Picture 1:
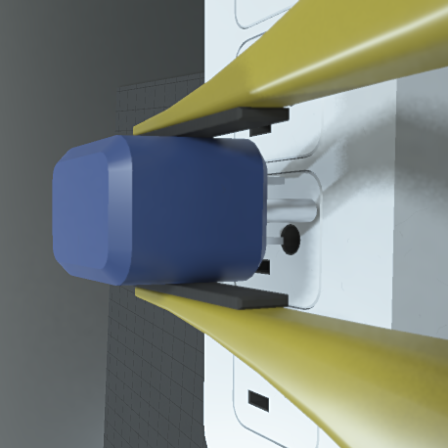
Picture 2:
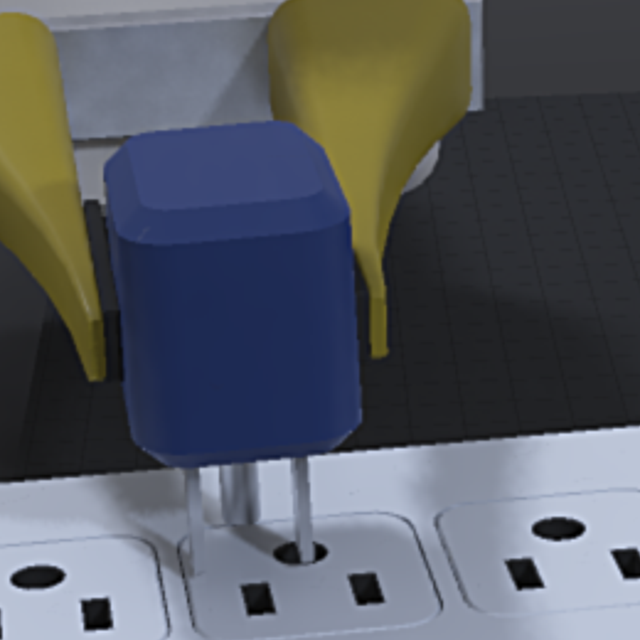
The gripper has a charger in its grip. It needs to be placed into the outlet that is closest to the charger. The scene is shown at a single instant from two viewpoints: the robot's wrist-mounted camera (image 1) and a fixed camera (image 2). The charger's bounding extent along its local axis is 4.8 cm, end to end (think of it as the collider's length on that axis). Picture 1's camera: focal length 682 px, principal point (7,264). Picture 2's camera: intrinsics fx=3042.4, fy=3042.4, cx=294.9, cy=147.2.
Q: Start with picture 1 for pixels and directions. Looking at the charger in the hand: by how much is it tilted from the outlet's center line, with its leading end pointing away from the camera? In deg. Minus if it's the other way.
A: +1

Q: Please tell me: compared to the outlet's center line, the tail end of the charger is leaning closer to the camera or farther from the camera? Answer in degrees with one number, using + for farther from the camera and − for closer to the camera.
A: -1

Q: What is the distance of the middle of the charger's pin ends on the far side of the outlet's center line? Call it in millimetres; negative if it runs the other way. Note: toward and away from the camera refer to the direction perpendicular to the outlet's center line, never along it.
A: -8

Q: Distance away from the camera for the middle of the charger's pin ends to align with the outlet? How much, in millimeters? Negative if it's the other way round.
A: +8

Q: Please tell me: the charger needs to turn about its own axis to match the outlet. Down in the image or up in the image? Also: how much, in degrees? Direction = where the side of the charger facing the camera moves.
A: 0 deg
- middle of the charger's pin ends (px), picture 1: (291,210)
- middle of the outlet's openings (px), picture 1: (273,239)
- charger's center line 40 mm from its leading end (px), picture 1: (114,211)
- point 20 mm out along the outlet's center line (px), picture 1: (191,241)
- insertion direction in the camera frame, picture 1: [0.97, -0.03, 0.24]
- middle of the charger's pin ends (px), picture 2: (247,540)
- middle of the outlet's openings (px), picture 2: (306,574)
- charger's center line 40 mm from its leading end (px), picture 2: (225,226)
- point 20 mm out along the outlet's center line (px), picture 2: (299,418)
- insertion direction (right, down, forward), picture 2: [0.04, 0.95, 0.31]
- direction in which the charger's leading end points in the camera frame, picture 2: [0.06, 0.95, 0.30]
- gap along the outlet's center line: 1 mm
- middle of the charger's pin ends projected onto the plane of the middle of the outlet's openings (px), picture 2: (247,550)
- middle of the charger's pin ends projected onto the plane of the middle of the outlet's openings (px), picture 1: (296,210)

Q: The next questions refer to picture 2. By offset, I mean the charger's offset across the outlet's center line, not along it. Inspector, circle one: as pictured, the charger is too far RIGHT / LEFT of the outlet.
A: Left

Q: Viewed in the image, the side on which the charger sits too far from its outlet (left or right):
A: Left
